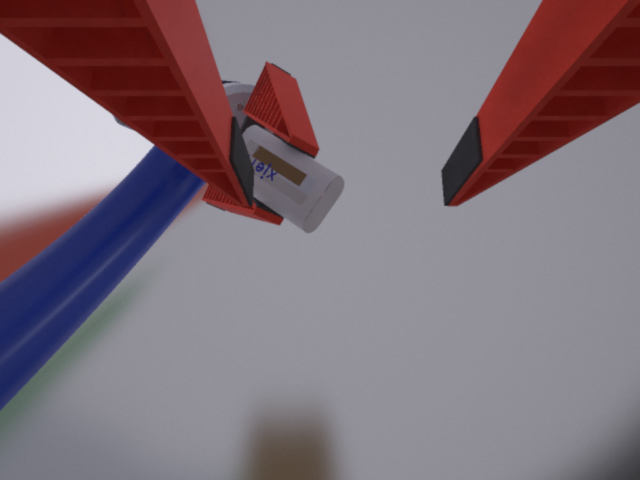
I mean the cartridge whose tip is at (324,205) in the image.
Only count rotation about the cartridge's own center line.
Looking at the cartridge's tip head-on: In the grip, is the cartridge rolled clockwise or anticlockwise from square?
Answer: clockwise

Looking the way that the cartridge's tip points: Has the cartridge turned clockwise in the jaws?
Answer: no

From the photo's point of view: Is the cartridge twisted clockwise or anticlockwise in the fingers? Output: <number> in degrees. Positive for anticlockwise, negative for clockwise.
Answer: -13
